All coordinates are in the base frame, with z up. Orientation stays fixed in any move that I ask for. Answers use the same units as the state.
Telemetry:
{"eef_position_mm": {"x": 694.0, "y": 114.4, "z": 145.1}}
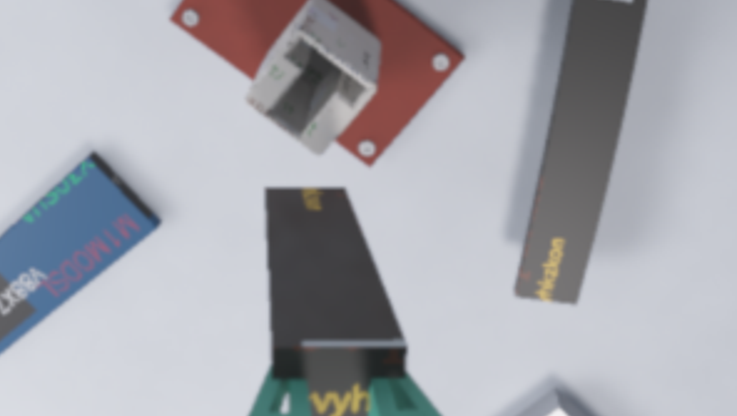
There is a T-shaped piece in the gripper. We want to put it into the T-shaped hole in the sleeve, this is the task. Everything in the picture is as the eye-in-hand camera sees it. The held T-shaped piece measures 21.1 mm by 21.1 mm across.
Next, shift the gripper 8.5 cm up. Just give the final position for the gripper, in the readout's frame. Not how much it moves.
{"x": 694.0, "y": 114.4, "z": 230.1}
